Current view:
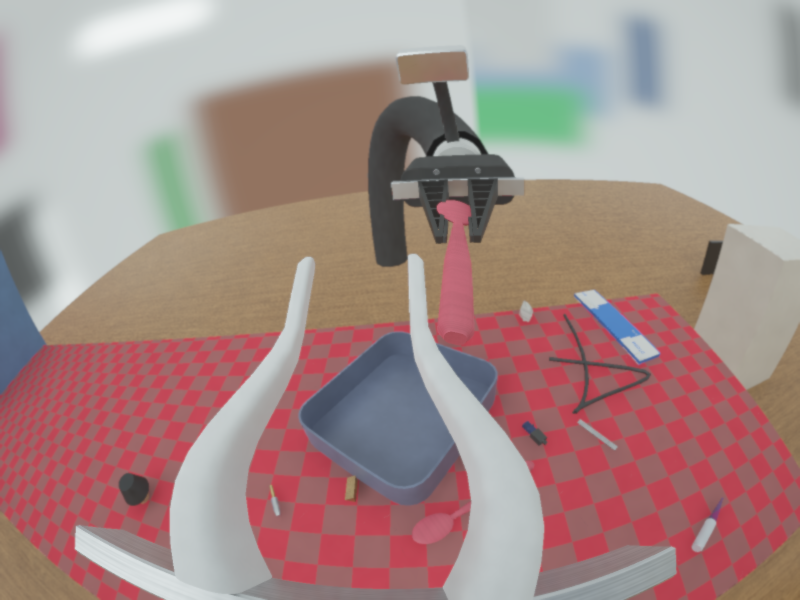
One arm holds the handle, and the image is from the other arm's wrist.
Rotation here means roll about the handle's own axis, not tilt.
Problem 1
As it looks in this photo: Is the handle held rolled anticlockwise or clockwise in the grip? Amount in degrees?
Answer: 17° clockwise
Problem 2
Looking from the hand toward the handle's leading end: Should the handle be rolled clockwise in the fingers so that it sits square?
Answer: yes
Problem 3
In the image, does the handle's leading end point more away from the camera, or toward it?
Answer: toward
